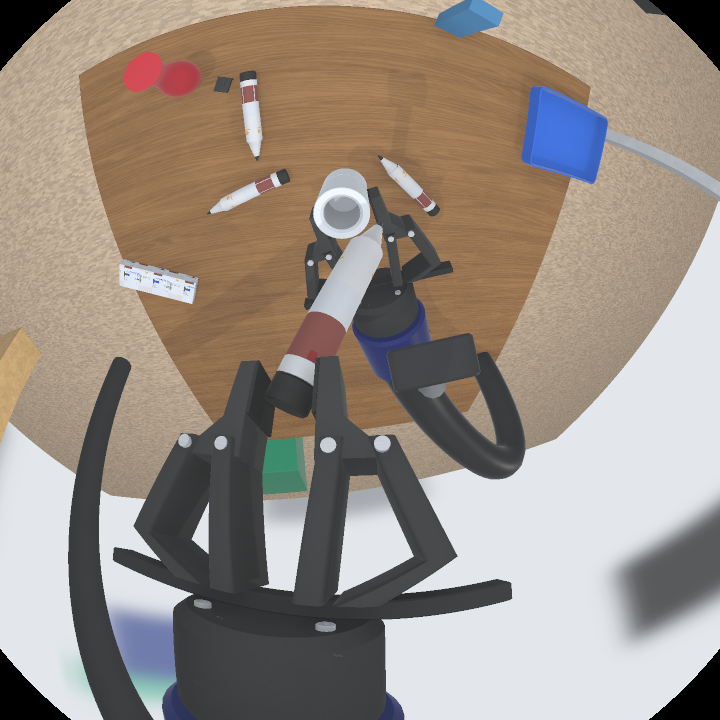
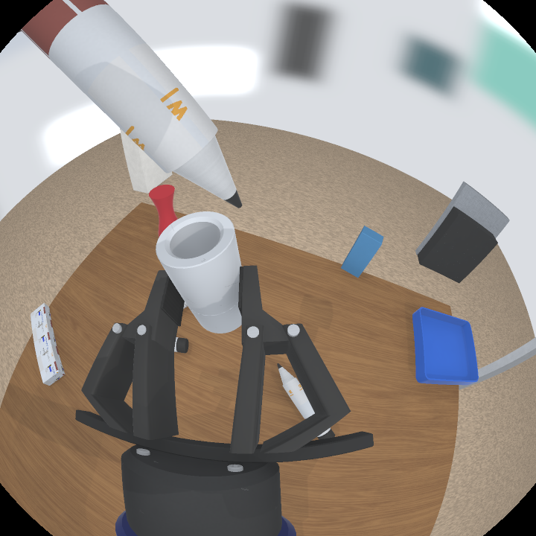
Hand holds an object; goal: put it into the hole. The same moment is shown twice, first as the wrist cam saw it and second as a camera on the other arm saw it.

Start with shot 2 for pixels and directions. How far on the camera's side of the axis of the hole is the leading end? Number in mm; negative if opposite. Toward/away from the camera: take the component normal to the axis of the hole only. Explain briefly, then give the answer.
Shot 2: leading end at (239, 206), hole at (193, 235)
Shot 1: leading end at (381, 222), hole at (341, 214)
Let g be the gap along the axis, d the offset away from shot 2's camera, and s the offset to the right in shot 2
s ≈ 19.5 mm
In shot 2 it looks 4.0 mm out along the axis: 0.79 g + 0.61 d - 0.08 s = 4.0
In shot 1 it looks 1.7 mm out along the axis: 0.35 g - 0.68 d - 0.65 s = 1.7
Solving: g = 16.7 mm, d = -12.5 mm
Answer: 12.5
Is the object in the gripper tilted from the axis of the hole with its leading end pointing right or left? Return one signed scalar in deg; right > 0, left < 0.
27
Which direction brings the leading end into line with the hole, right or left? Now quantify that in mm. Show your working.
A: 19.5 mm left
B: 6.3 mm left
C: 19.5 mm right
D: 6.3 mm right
Leading end at (239, 206), hole at (193, 235)
Gap along the axis ≈ 16.6 mm
Pushed straight in, it lands at (245, 241)
Its miss has a component of 48.5 px right
Scale that way ≈ 2.49 px/mm
Offset = 48.5 / 2.49 = 19.5 mm
Answer: A
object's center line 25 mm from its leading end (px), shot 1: (366, 249)
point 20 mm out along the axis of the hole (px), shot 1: (340, 226)
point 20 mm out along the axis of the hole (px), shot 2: (179, 195)
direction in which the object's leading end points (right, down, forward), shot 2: [0.45, 0.45, 0.77]
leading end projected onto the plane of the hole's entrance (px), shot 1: (379, 212)
